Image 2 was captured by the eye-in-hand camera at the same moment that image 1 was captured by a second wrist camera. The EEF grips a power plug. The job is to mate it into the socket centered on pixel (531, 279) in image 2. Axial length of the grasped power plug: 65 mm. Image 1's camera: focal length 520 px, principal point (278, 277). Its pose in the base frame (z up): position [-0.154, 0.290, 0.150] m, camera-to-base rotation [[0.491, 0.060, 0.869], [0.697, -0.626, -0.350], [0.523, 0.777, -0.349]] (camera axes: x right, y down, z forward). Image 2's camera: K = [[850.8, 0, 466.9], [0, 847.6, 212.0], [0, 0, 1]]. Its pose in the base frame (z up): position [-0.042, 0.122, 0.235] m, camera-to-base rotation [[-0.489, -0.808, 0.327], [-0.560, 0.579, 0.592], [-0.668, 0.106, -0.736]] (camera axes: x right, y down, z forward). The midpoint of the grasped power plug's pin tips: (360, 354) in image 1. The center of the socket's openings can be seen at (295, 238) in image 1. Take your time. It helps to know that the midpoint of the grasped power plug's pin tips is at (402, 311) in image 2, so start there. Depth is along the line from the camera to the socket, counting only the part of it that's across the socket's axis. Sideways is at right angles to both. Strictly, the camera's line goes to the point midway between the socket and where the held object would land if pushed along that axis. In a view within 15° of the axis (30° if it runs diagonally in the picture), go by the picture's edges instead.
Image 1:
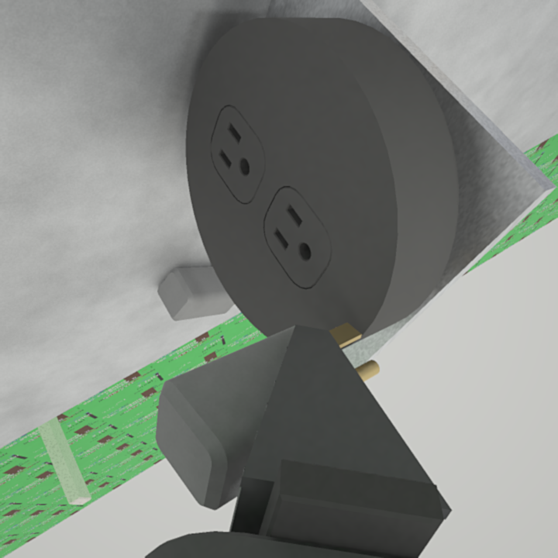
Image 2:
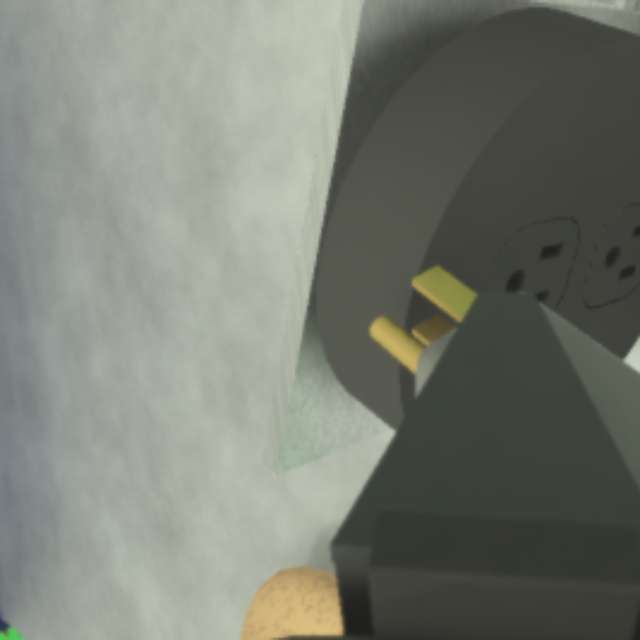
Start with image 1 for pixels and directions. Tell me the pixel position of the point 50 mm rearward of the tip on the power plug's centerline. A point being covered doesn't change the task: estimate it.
(233, 422)

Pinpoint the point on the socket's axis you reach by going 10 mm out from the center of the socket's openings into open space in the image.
(272, 245)

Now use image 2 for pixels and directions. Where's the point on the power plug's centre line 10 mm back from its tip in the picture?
(437, 339)

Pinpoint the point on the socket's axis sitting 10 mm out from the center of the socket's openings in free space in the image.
(564, 298)

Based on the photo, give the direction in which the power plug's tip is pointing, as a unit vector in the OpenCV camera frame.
[-0.68, -0.45, 0.58]

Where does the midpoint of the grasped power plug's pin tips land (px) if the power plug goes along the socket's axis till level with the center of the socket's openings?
(392, 303)

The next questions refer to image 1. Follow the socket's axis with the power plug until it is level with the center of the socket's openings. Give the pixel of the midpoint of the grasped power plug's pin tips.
(367, 351)

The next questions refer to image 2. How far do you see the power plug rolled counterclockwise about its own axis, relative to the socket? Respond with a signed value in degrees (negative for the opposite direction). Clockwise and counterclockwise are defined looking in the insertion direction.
+19

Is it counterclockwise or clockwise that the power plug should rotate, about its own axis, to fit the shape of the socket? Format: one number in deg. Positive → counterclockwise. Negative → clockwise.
-19

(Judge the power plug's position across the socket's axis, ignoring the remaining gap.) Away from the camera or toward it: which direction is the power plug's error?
Toward the camera.

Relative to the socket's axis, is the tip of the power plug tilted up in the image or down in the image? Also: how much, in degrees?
up, 4 degrees

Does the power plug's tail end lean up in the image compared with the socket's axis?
no
